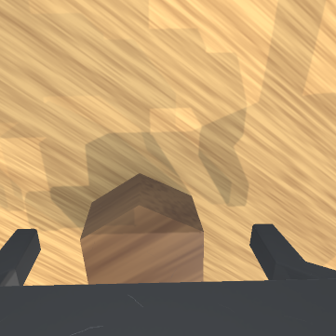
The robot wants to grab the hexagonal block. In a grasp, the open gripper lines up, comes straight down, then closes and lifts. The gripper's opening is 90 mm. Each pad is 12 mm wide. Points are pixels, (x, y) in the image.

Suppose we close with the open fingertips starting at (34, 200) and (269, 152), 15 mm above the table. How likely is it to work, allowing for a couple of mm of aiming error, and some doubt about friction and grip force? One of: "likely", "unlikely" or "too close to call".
unlikely
